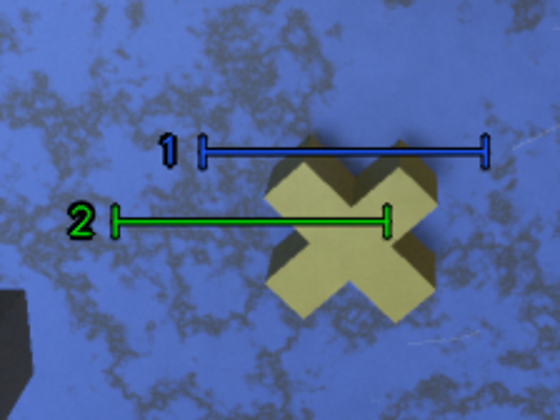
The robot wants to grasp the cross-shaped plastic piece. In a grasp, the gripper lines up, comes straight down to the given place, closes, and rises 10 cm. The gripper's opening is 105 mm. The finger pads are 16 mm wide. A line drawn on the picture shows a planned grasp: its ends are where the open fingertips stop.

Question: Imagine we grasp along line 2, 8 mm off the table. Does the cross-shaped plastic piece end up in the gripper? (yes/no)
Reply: no
